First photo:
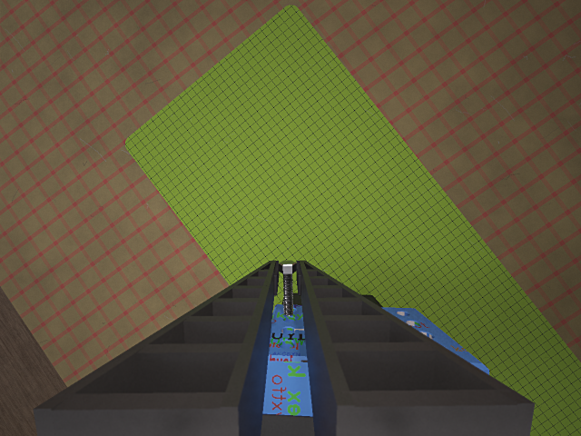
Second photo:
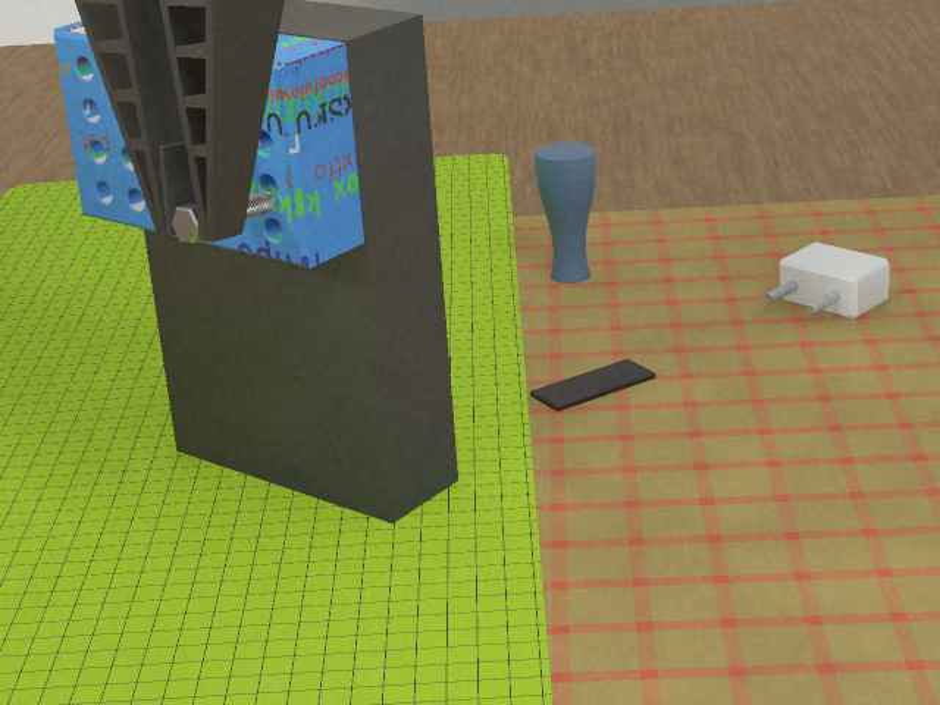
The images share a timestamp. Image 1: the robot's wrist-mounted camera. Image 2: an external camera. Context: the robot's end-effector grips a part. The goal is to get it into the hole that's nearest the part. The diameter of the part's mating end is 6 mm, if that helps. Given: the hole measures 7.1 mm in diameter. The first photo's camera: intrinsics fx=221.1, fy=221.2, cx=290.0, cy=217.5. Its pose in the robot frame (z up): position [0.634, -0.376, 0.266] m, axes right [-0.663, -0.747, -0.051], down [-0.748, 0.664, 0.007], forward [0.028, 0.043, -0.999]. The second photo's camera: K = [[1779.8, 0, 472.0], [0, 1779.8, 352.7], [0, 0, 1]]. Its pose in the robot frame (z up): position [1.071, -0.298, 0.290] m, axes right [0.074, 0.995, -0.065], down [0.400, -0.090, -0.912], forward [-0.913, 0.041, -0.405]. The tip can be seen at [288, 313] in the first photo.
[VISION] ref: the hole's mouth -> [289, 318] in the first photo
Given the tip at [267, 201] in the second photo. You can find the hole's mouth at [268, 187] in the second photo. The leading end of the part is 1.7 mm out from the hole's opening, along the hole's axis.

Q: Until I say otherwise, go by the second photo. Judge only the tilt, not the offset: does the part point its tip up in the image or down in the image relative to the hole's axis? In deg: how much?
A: Down, 5°

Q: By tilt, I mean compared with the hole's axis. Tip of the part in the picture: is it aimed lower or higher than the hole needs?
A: lower

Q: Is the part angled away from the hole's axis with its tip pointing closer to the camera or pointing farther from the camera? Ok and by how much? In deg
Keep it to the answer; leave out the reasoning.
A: Farther, 4°

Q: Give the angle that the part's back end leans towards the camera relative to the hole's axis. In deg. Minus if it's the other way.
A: 4

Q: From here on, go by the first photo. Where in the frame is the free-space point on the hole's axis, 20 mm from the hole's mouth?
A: [289, 285]

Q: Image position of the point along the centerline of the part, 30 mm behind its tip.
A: [287, 266]

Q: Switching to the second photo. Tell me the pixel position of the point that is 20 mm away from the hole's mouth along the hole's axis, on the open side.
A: [217, 208]

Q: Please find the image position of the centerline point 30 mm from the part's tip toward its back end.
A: [190, 223]

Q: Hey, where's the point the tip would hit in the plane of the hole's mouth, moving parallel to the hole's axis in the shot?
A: [271, 199]

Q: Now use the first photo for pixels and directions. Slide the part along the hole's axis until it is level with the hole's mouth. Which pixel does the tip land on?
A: [288, 316]

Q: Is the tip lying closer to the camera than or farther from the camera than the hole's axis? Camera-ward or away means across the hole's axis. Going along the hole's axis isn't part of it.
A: Farther

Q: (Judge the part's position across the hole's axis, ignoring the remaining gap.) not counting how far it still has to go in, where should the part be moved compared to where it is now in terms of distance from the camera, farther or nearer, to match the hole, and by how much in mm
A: nearer, 3.6 mm
